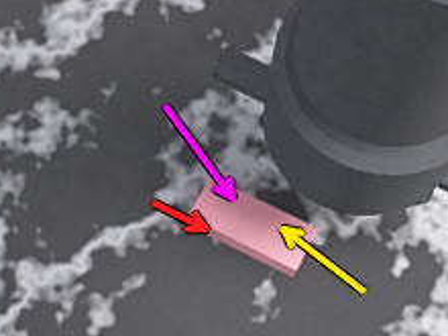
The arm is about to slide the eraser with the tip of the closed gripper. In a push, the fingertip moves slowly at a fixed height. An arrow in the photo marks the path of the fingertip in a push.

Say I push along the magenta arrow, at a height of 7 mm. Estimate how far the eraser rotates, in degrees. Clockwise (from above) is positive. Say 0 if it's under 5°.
-19
